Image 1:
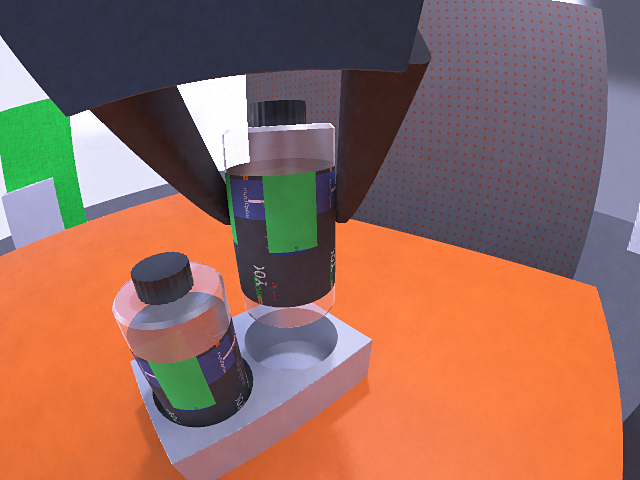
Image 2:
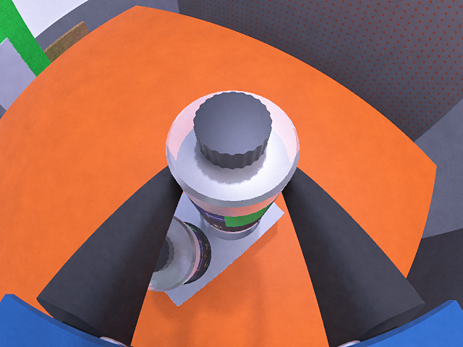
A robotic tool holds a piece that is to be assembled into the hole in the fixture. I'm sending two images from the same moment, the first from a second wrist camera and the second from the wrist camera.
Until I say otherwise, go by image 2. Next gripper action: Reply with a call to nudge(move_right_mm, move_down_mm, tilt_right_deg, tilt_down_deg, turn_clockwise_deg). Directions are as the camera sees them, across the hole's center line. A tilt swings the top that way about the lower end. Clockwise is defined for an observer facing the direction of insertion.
nudge(-1.5, -0.2, 0, 0, 0)
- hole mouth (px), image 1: [290, 335]
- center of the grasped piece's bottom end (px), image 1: [289, 300]
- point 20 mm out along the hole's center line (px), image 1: [288, 313]
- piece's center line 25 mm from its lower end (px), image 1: [286, 265]
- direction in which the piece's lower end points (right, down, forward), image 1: [0.02, 0.92, 0.40]
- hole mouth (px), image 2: [230, 208]
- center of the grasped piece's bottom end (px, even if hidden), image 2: [232, 201]
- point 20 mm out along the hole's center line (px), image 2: [230, 204]
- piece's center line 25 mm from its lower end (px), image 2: [232, 193]
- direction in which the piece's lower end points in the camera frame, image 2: [0.00, 0.37, 0.93]
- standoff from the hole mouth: 31 mm
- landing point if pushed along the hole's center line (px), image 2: [232, 208]
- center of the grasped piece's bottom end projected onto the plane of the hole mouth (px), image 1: [292, 335]
